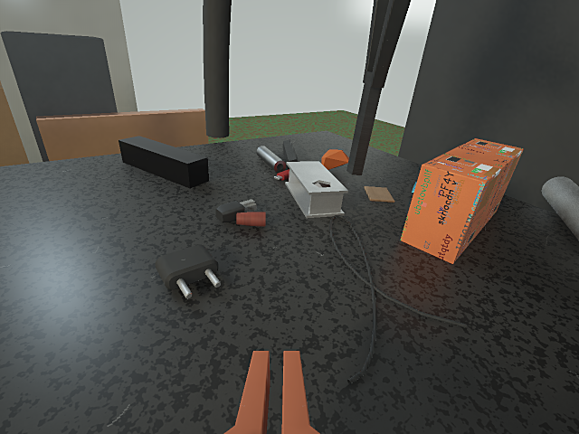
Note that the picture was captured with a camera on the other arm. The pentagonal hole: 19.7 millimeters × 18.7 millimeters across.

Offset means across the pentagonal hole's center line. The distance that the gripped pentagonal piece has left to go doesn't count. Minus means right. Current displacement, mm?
-30.4 mm
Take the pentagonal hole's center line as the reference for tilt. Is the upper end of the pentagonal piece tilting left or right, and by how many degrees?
Right, 2 degrees
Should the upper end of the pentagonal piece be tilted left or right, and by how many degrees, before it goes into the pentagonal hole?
Left, 2 degrees
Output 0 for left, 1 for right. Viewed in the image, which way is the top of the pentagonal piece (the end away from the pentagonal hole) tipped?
1
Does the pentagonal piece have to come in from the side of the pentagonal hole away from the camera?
Yes
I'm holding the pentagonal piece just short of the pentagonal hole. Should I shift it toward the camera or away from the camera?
I should shift it toward the camera.
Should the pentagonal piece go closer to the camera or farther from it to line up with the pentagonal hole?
Closer
